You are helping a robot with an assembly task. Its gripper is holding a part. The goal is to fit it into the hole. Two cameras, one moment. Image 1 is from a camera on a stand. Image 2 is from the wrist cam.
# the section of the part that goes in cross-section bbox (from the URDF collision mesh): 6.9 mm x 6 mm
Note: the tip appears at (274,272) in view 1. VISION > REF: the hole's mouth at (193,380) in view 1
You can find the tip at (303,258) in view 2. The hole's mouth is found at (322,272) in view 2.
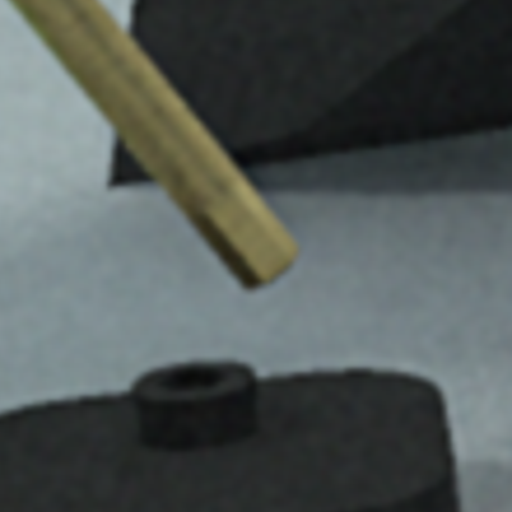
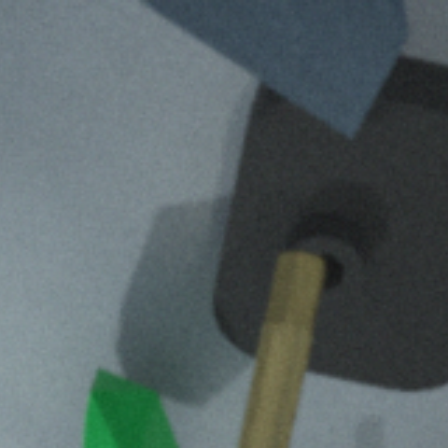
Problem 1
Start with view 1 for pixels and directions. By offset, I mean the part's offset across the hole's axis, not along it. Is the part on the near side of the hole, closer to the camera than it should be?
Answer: No
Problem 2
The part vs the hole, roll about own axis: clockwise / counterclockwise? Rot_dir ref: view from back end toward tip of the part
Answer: Counterclockwise
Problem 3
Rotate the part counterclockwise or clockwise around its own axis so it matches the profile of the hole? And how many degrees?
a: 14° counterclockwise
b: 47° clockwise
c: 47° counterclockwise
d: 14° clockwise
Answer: d
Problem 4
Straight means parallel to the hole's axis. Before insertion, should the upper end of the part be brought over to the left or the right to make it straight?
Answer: right
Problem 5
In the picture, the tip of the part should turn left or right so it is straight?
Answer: left
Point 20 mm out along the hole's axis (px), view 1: (169,188)
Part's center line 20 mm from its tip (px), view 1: (149,117)
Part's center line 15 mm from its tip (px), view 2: (280,368)
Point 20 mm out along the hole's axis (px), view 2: (309,371)
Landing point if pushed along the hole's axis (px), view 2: (309,214)
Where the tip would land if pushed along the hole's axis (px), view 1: (284,357)
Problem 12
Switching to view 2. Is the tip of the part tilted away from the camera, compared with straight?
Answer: No
